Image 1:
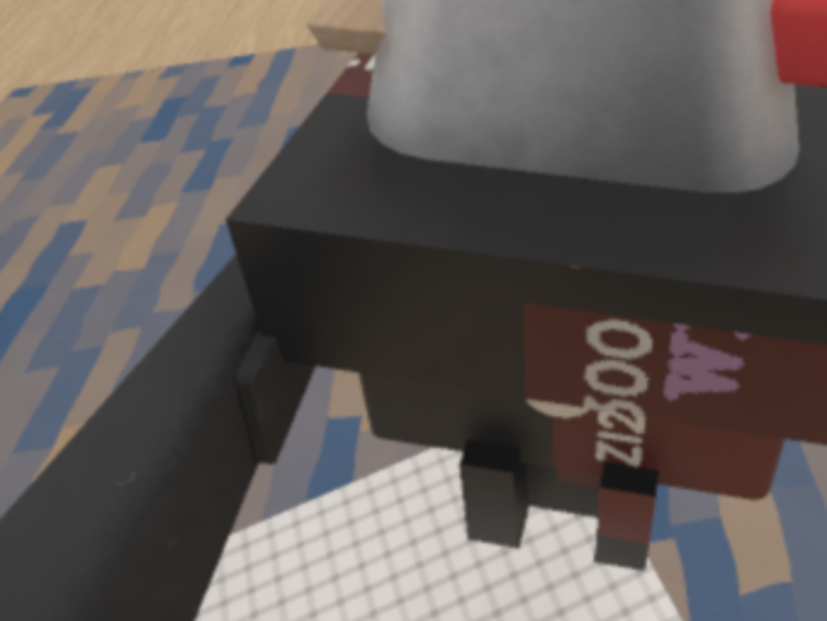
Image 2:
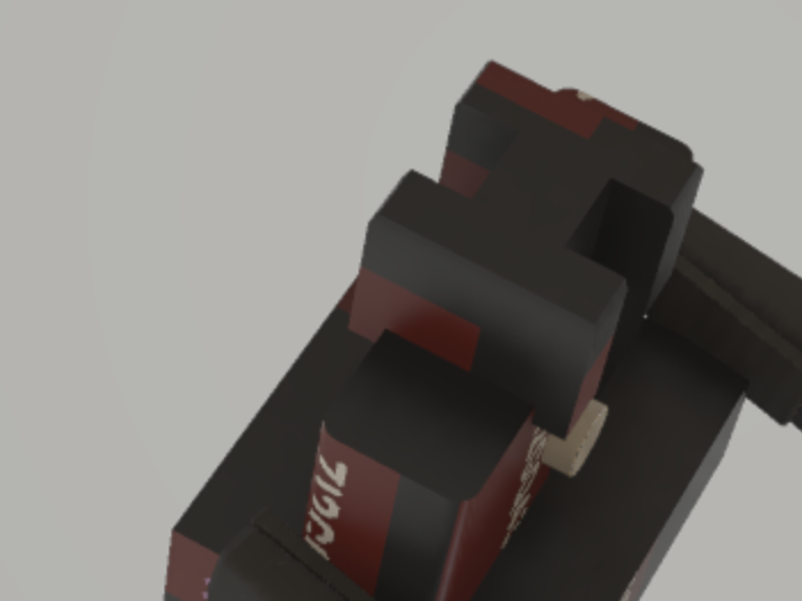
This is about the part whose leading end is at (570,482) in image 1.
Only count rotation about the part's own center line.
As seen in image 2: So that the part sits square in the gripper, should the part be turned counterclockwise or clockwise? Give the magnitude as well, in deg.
clockwise, 9°
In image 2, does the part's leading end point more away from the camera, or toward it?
toward
